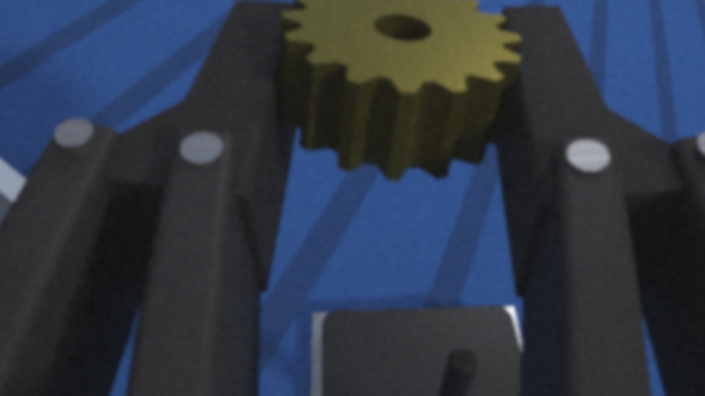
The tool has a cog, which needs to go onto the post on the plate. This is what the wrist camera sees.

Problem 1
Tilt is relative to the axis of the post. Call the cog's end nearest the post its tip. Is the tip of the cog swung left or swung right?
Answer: It's swung left.
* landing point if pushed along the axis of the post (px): (371, 334)
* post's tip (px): (463, 359)
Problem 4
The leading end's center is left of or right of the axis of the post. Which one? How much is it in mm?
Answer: left, 18.0 mm
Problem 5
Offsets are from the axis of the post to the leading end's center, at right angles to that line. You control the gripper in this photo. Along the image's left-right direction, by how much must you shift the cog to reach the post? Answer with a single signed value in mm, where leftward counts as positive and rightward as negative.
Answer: -18.0 mm
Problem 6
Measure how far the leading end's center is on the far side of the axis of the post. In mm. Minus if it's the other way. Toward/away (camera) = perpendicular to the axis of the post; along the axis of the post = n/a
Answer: +2.8
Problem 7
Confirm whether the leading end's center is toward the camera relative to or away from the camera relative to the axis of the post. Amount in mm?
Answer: away, 2.8 mm
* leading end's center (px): (390, 108)
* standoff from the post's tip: 59.4 mm
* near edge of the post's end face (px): (461, 368)
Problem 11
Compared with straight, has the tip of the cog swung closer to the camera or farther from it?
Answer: closer
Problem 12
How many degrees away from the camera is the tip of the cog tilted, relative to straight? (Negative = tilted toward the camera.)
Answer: -6°
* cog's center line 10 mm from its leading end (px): (400, 46)
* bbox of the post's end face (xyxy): [451, 350, 474, 368]
